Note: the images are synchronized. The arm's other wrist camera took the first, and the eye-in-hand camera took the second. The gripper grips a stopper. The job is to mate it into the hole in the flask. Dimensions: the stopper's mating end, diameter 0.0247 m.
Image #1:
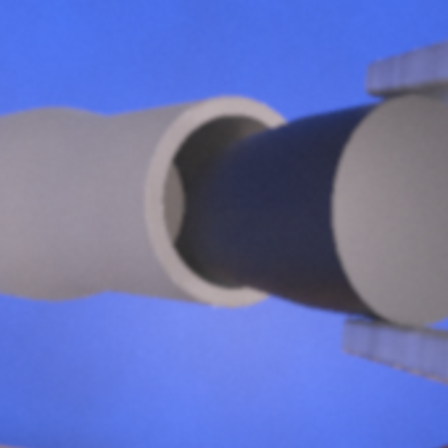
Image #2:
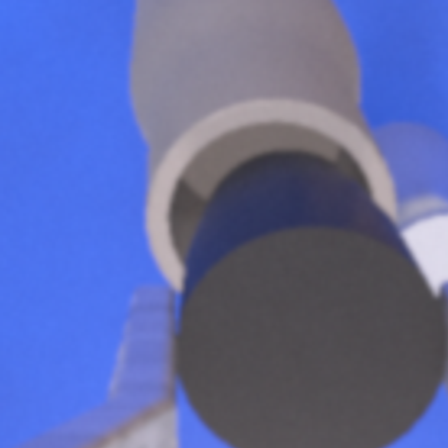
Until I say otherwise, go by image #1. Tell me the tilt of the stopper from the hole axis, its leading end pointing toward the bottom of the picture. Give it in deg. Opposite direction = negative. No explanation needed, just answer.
1
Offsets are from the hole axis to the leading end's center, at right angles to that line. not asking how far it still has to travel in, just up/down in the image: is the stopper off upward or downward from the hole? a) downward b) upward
a
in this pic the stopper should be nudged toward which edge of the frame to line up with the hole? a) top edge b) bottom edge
a
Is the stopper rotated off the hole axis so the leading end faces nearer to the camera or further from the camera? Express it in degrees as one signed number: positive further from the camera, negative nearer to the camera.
-1
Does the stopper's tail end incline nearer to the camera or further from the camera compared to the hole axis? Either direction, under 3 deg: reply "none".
none
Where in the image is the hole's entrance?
[236, 201]
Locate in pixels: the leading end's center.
[241, 212]
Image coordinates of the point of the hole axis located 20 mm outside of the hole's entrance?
[337, 200]
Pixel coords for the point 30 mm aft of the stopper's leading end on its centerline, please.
[413, 210]
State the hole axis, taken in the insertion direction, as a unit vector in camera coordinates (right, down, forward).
[-0.42, 0.00, 0.91]
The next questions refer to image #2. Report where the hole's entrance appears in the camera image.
[271, 218]
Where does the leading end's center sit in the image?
[286, 227]
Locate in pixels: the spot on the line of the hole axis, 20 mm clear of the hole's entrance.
[286, 294]
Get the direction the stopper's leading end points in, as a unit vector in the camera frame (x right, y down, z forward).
[0.02, -0.30, 0.95]
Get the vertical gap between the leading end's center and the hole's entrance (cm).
0.2 cm
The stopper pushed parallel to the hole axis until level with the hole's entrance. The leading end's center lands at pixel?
[284, 221]
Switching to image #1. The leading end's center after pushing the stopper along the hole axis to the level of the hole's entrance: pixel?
[233, 212]
